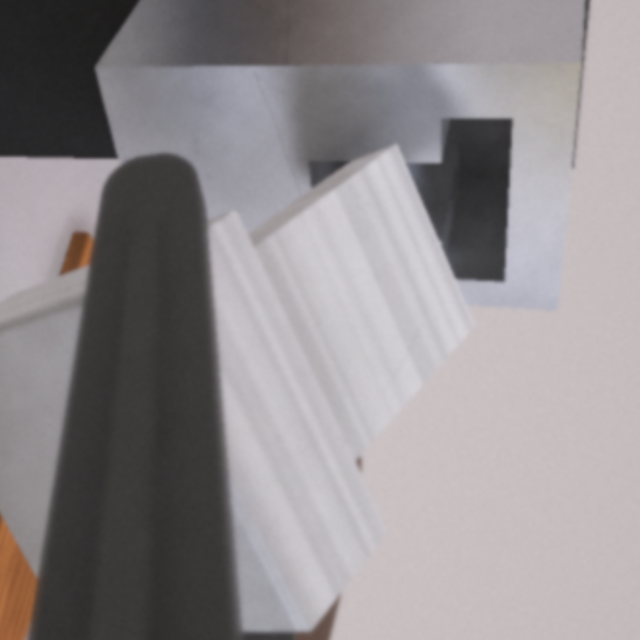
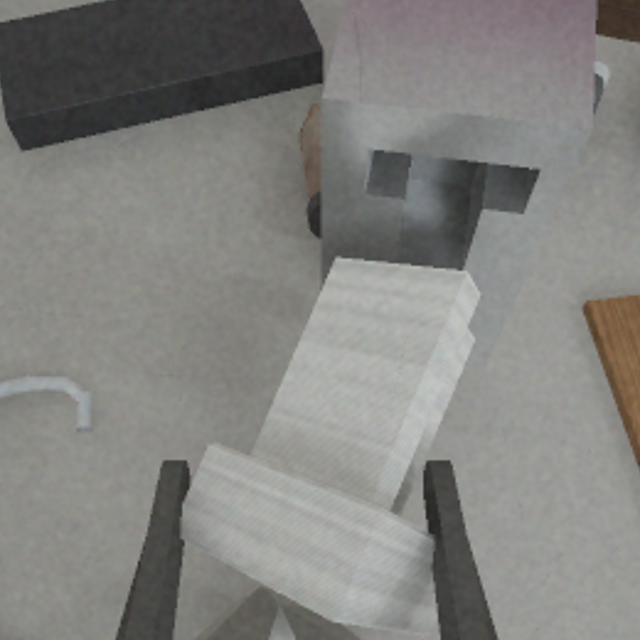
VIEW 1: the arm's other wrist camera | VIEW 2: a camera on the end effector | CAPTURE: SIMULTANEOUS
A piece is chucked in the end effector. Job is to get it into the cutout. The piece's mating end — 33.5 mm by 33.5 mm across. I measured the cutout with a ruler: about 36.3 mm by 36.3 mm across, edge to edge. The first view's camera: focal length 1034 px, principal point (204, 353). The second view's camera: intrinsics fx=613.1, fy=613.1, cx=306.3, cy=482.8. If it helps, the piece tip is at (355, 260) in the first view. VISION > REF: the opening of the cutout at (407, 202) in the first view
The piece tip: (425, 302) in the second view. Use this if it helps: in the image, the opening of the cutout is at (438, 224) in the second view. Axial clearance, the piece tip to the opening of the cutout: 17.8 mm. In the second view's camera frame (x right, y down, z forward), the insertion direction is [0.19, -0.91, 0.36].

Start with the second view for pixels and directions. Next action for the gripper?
Swing the piece's rear end 14° right and 17° closer to the camera, pivoting on its tip. Roll it 28° clockwise, as seen from its rear end. Shift the piece 6.6 mm closer to the camera. Then guide it straight in.

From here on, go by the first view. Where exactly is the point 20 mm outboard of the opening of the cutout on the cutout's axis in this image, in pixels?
(391, 270)

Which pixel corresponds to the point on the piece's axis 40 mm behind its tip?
(232, 365)

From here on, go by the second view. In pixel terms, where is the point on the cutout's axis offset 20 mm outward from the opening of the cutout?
(428, 291)

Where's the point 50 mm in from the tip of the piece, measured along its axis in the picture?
(343, 495)

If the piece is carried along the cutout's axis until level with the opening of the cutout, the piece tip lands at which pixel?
(433, 244)

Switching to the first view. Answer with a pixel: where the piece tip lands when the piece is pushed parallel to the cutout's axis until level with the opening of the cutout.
(372, 201)
